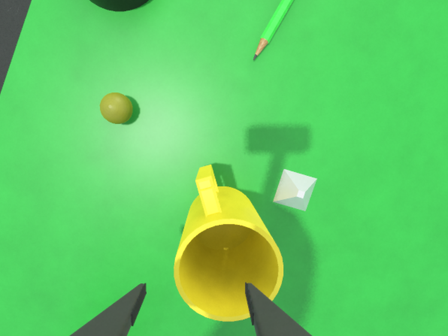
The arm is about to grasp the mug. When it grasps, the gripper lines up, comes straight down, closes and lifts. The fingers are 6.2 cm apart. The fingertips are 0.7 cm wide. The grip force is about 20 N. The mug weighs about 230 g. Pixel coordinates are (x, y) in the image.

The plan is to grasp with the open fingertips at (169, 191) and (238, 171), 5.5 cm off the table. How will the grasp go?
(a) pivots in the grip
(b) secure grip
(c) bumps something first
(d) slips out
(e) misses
b
